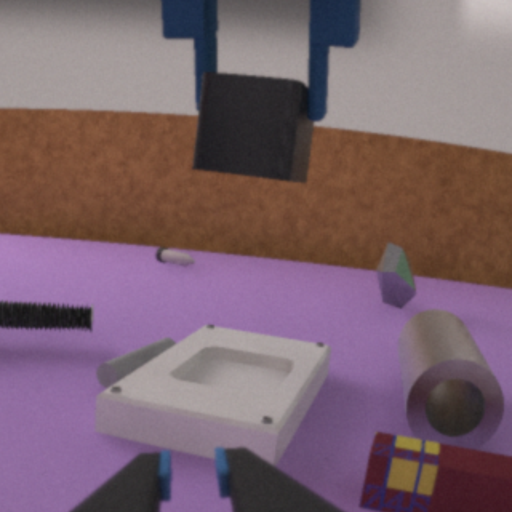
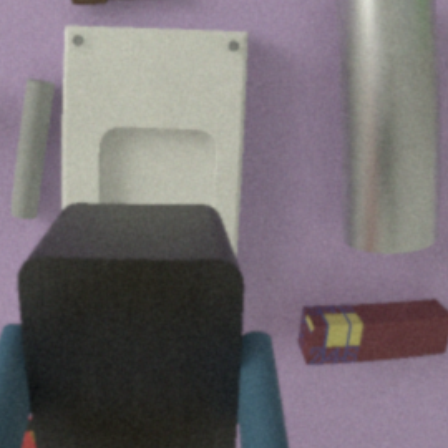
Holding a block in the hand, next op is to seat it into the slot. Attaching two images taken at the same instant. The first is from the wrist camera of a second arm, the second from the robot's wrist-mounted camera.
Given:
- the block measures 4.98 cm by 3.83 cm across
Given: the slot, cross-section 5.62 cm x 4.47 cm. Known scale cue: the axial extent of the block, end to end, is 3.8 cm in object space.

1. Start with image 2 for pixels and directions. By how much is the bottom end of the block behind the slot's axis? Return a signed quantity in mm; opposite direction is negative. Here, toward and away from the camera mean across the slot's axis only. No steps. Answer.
3.4
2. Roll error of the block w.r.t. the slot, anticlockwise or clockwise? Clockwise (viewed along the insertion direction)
Anticlockwise
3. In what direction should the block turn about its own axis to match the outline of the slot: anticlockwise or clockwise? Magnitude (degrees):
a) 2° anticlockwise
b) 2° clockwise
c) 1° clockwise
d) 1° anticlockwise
b
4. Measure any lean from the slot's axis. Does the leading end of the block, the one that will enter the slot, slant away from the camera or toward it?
away
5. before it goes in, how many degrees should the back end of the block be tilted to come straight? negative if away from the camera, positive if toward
-2°
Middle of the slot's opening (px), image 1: (236,368)
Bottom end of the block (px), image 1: (252,176)
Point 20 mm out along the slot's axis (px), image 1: (240,323)
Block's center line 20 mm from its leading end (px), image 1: (258,127)
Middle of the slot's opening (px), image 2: (156,200)
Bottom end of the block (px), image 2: (140,301)
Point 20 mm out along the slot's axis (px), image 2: (153,215)
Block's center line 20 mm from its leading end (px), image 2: (136,340)
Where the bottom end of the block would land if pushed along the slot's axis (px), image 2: (156,209)
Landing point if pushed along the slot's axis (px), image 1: (234,370)
